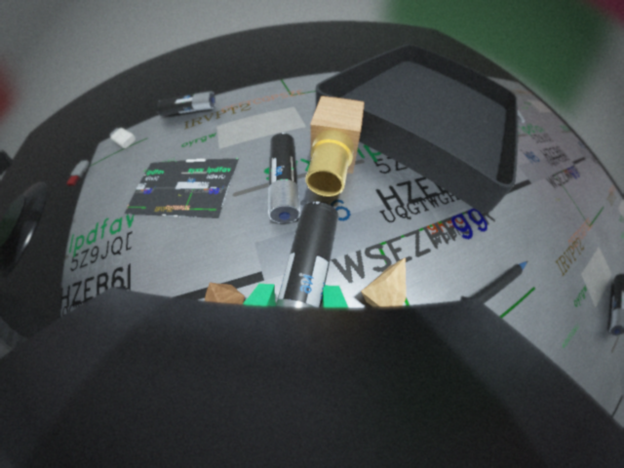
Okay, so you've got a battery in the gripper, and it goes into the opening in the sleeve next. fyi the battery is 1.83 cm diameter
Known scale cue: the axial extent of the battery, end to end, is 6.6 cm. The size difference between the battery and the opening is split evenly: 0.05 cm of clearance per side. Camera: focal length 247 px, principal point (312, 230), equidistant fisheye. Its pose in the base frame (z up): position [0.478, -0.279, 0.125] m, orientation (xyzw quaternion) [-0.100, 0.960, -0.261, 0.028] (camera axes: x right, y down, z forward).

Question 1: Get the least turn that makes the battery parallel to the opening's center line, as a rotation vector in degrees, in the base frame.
[3, 0, 0]

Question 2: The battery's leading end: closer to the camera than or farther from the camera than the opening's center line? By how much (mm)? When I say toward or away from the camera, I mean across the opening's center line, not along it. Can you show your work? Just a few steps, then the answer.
Tip at (320, 212), opening at (324, 183)
Gap along the axis ≈ 21.9 mm
Pushed straight in, it lands at (328, 179)
Its miss has a component of 4.6 px closer to the camera
Scale that way ≈ 1.21 px/mm
Offset = 4.6 / 1.21 = 3.8 mm
Answer: 3.8 mm closer

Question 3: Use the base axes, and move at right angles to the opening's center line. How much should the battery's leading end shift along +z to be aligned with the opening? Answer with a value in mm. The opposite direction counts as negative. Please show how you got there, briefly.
Move right ≈ -1.4 mm, along [-0.99, 0.00, -0.11]
Move farther from the camera ≈ 3.8 mm, along [0.11, 0.00, -0.99]
z: -1.4 × -0.11 + 3.8 × -0.99 = -3.6 mm
Answer: -3.6

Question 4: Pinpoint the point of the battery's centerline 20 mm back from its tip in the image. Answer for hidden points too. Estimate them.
(311, 249)

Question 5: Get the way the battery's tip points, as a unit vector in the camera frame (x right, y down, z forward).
[0.21, -0.86, 0.46]
